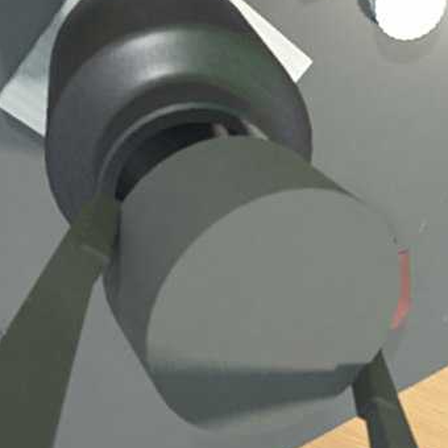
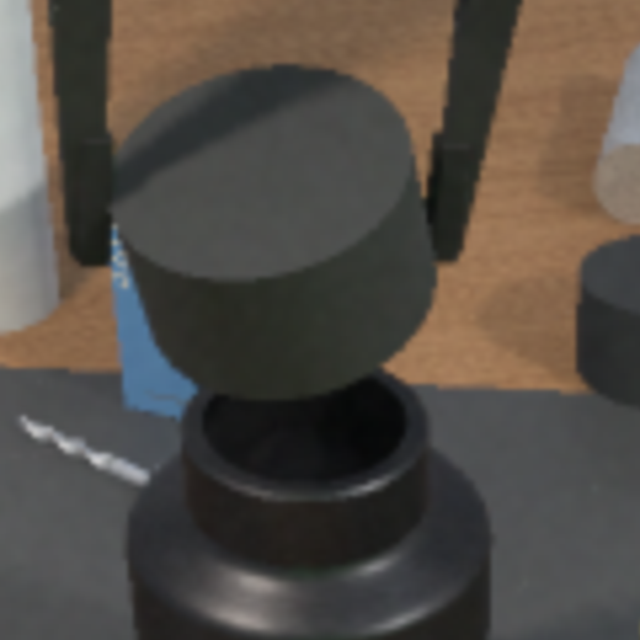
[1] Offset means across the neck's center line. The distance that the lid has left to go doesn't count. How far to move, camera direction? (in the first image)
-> 0.7 mm toward the camera.

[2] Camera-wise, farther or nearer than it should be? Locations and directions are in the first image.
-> Farther

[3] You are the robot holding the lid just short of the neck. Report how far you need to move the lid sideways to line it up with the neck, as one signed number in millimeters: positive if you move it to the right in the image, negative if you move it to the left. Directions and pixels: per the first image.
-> -2.0 mm

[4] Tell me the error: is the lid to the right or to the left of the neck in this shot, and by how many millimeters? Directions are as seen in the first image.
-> To the right, 2.0 millimeters

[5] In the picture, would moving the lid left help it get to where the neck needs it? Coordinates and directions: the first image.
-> Yes

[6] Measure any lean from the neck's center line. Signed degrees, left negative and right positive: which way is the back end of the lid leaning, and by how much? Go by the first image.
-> +13°

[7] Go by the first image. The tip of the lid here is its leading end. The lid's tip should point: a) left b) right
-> b

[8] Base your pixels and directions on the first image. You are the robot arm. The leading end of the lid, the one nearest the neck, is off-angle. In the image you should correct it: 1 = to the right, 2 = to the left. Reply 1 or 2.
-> 1
